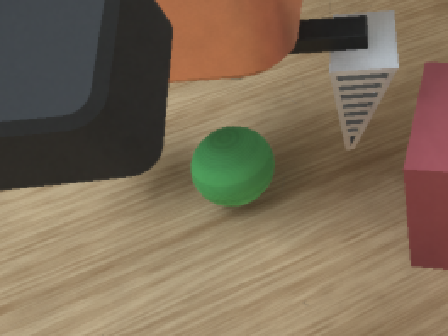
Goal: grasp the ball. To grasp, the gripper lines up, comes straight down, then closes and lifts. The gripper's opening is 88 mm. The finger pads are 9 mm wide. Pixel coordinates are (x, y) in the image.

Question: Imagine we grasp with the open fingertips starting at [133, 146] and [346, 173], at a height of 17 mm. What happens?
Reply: It's held firmly, and lifts cleanly.
